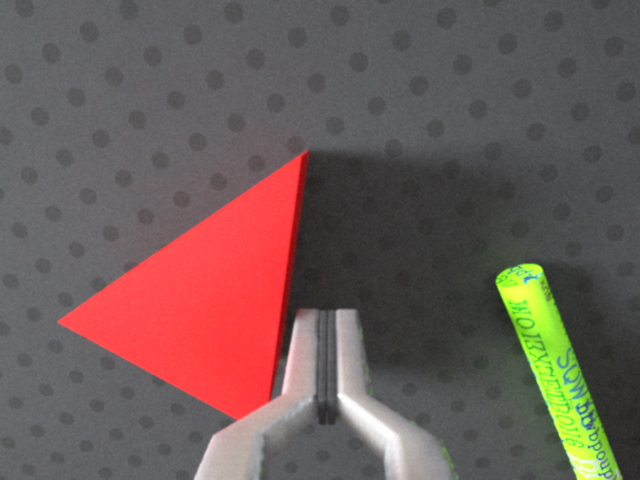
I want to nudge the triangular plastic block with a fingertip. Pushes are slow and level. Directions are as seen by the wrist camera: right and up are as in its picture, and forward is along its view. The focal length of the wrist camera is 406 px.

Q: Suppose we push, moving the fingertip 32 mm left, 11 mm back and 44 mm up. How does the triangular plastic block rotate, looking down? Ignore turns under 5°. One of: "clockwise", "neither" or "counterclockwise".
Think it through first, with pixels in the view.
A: The push goes from [327, 323] to [216, 175].
In the view, it goes mostly up.
The center of mass is at [224, 285]. Projected to the push's height, it's at [213, 300].
The push's line passes right of the center of mass.
Pushing up, right of the center of mass, turns it counterclockwise.
Answer: counterclockwise
